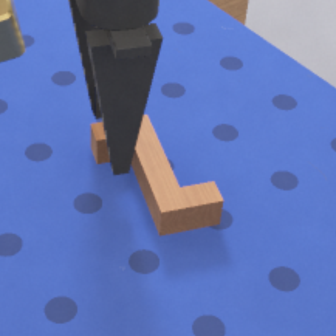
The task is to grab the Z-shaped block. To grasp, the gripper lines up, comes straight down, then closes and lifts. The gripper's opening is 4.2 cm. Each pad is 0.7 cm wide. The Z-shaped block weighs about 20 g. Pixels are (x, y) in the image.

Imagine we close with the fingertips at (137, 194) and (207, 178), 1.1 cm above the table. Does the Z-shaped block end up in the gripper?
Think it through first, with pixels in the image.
Way in: clear.
The fingers overlap it by 0.8 cm from their tips.
Width at the pads: 1.5 cm
Once gripped, the pads press on it head-on.
Weight: about 20 g
Center of mass: (153, 172), 1.4 cm horizontally from the middle of where it's gripped
The pads can hold that.
Answer: Yes
